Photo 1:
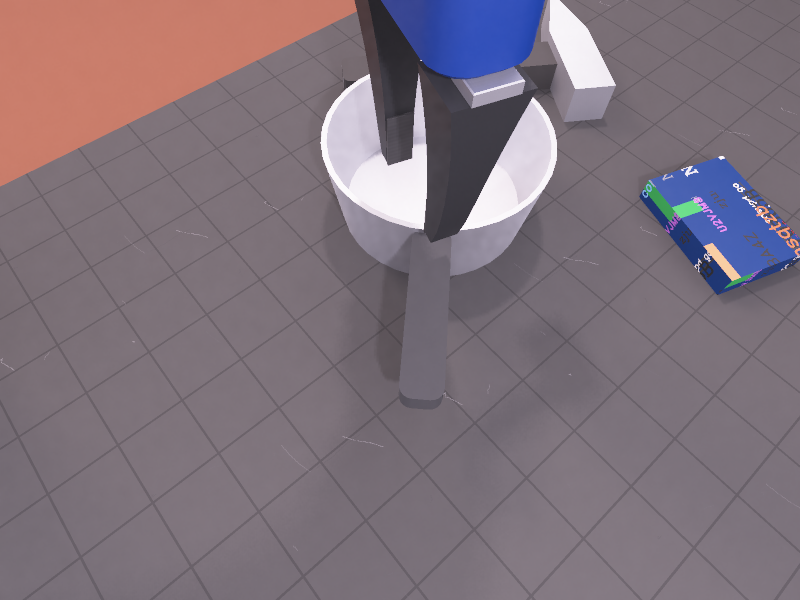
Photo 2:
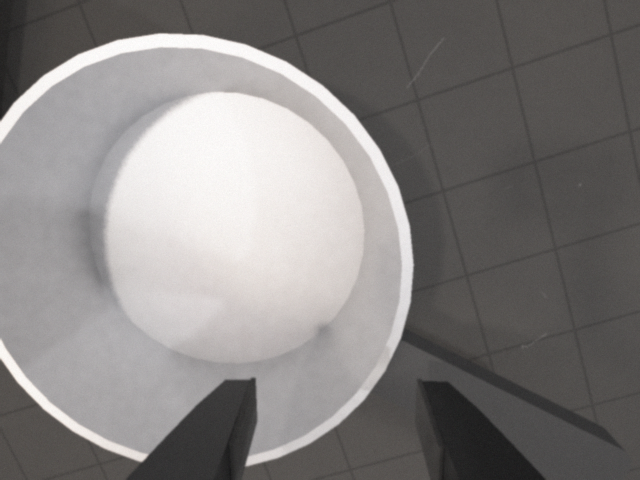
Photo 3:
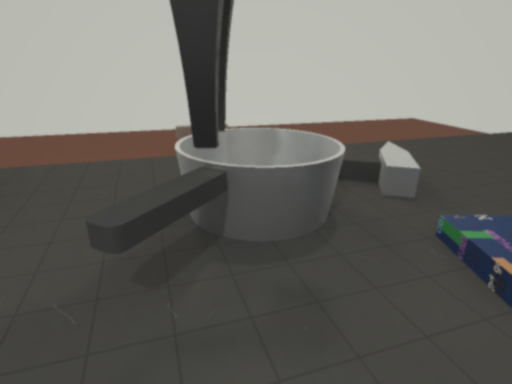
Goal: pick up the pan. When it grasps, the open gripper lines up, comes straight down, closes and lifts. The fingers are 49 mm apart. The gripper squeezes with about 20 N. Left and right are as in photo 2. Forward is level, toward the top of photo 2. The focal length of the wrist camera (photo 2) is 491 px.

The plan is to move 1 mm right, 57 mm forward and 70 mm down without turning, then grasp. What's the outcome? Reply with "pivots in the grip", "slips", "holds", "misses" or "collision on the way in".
pivots in the grip

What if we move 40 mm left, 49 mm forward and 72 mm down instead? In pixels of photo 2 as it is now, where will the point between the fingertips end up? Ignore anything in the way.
(244, 207)

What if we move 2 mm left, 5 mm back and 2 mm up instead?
(328, 416)

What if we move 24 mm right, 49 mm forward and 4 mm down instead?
(419, 242)

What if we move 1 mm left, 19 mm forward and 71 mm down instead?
(332, 274)

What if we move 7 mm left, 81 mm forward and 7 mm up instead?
(311, 131)

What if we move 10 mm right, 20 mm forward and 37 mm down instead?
(362, 298)

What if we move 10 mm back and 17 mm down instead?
(335, 398)
